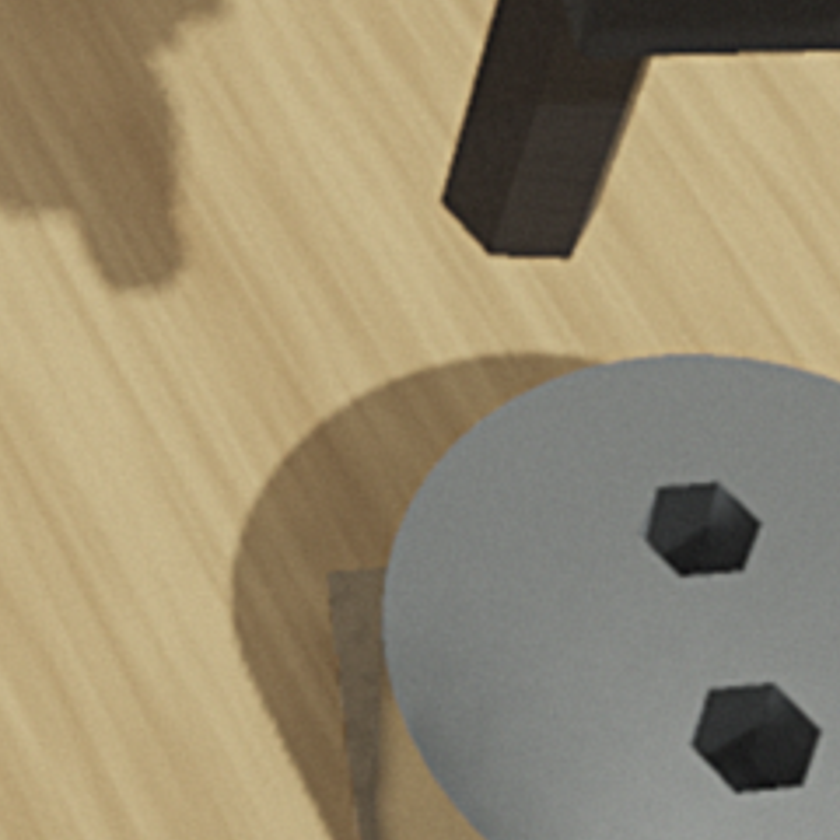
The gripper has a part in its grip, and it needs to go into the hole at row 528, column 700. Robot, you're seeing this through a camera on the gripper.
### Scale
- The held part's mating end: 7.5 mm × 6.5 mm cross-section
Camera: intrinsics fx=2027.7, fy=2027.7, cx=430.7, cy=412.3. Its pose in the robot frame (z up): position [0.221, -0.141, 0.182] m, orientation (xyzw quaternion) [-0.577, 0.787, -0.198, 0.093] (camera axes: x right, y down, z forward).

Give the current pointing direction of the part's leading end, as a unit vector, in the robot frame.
[-0.18, 0.18, -0.97]
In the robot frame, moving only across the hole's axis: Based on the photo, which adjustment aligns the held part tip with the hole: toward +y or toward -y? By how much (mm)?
16 mm -y
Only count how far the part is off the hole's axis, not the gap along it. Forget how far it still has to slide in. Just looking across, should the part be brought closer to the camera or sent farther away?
farther away
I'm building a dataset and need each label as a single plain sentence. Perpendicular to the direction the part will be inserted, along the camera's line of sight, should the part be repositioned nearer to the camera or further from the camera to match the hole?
It should be repositioned further from the camera.
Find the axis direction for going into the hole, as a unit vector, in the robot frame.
[-0.23, 0.05, -0.97]
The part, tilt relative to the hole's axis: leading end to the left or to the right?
Left
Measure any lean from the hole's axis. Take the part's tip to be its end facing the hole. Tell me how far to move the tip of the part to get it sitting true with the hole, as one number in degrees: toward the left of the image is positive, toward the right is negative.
-8°
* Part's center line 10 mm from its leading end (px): [570, 48]
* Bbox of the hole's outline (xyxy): [639, 482, 760, 576]
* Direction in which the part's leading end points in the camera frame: [-0.19, 0.61, 0.77]
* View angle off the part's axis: 46°
